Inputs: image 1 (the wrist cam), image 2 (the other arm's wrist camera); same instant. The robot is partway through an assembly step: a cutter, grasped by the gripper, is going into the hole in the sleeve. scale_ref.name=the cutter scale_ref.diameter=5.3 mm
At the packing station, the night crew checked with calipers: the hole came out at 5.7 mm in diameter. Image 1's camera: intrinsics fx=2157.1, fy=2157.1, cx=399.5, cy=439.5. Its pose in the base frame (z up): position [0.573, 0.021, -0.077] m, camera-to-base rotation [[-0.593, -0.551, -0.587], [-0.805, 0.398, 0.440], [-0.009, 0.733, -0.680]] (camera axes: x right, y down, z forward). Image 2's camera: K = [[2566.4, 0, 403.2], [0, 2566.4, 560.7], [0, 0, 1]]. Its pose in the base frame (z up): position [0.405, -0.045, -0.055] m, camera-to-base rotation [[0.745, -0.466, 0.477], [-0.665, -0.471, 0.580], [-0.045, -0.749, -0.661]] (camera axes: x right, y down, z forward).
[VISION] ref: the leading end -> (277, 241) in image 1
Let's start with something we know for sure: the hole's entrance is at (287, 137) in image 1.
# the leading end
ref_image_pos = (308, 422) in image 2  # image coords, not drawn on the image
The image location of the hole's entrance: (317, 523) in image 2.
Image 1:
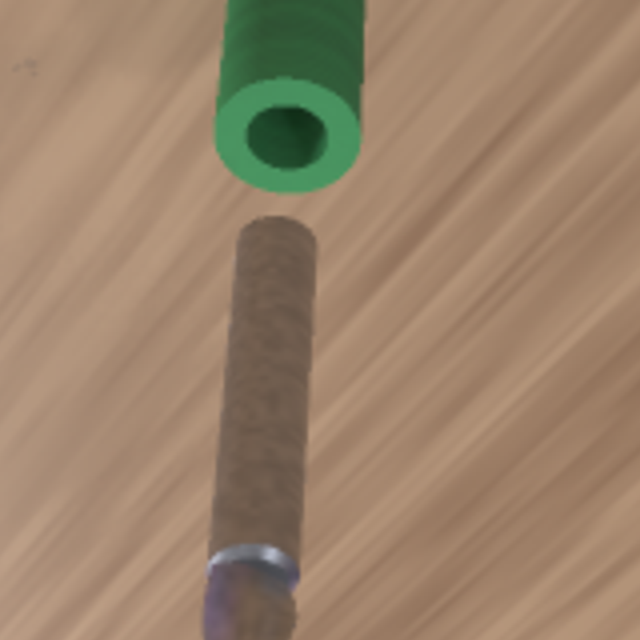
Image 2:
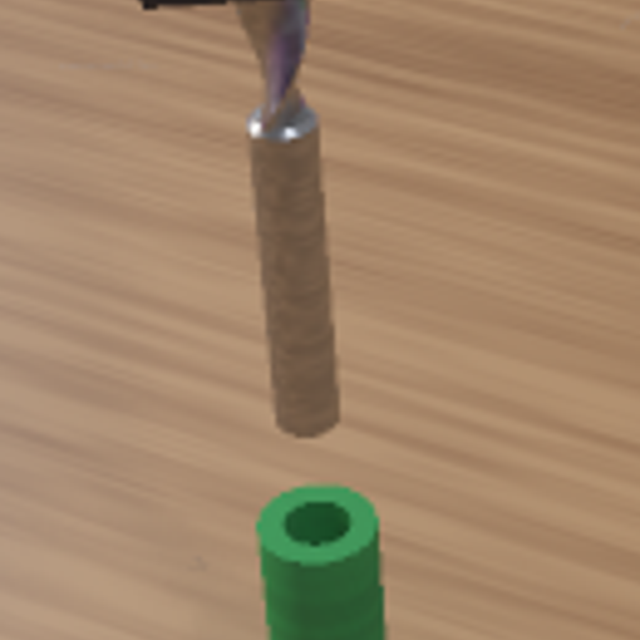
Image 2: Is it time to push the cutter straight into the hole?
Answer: Yes. It's lined up and straight, so slide it straight in.
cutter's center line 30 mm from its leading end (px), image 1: (251, 602)
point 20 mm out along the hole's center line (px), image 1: (273, 343)
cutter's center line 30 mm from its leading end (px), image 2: (280, 96)
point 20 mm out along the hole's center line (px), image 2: (299, 327)
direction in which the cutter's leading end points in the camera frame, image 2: [0.04, 0.75, 0.66]
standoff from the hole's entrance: 10.5 mm
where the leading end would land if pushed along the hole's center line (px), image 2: (317, 521)
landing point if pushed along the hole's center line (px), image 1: (284, 137)
